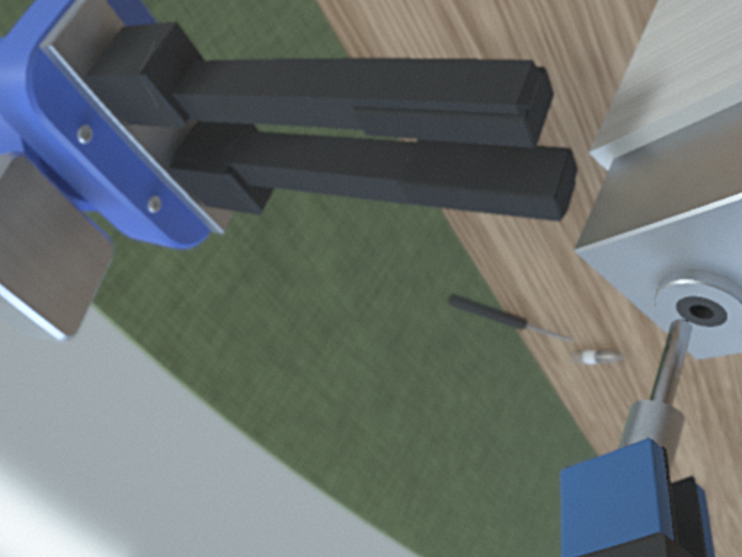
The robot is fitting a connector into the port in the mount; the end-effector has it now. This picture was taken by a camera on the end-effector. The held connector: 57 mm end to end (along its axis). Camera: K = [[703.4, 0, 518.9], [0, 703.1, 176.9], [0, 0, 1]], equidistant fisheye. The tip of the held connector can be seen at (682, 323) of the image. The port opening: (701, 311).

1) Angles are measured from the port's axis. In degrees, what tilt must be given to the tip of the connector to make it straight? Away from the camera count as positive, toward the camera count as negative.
-3°
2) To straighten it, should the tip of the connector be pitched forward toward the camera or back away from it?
The tip should be pitched forward toward the camera.
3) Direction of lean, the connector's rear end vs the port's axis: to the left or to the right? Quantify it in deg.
3 deg right
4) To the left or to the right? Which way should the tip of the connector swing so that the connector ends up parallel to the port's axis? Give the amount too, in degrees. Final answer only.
3 deg right
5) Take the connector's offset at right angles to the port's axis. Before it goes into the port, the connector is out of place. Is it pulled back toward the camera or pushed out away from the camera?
Pulled back
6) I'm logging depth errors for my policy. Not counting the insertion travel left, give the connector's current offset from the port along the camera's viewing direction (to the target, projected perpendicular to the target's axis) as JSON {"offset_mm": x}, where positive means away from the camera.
{"offset_mm": -4.5}
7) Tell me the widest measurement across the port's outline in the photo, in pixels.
25
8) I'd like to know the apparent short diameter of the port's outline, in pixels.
13
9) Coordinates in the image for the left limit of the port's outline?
(689, 308)
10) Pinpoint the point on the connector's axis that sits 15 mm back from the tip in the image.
(662, 398)
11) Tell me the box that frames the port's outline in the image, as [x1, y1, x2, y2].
[689, 304, 714, 319]
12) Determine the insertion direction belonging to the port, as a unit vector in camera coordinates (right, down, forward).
[0.38, -0.71, 0.59]
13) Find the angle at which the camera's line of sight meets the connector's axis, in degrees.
57
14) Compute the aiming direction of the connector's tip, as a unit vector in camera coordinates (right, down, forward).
[0.34, -0.69, 0.64]
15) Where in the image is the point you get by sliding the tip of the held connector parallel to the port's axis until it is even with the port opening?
(691, 295)
